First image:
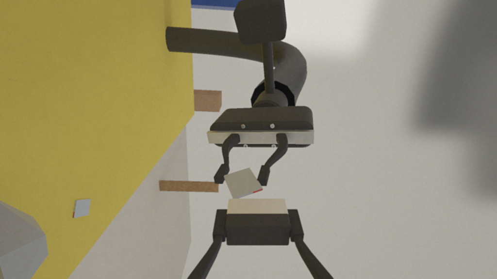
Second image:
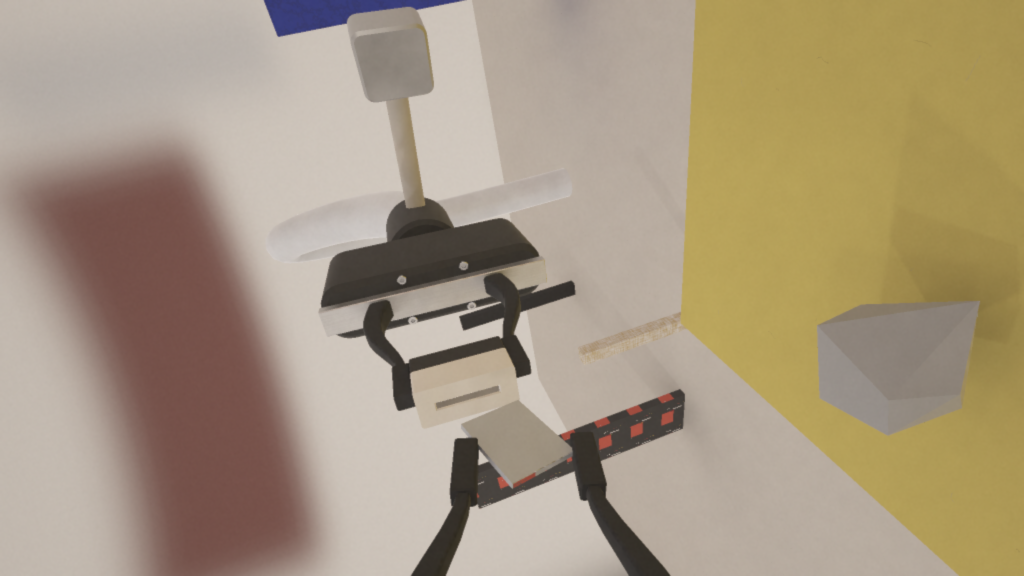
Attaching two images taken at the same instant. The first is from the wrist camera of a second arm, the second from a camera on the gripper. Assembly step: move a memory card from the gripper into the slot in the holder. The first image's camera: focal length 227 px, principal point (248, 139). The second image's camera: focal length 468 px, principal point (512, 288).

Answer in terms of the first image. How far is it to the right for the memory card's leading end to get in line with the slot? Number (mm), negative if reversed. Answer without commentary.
5.8
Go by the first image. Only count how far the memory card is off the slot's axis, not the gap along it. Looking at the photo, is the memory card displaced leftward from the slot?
Yes
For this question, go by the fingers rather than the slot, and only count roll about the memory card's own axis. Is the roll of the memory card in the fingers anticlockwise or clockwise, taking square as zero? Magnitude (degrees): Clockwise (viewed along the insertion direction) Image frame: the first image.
Clockwise, 1°
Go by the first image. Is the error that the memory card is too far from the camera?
No
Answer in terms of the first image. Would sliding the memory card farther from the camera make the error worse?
No
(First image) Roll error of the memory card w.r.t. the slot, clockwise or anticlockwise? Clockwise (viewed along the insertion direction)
Clockwise
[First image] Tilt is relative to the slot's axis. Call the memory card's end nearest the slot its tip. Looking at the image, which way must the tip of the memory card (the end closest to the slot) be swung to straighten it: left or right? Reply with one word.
left
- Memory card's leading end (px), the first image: (248, 194)
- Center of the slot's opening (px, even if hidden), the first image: (256, 208)
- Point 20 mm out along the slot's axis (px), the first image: (255, 190)
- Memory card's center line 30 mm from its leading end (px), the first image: (237, 173)
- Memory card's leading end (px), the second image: (490, 413)
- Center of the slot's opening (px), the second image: (468, 397)
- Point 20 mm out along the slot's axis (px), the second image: (478, 433)
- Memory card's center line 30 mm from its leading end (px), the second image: (541, 465)
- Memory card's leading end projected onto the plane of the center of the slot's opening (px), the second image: (482, 390)
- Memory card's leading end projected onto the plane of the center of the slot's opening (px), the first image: (248, 206)
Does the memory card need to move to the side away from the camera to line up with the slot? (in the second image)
Yes
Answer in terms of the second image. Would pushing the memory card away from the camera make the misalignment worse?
No
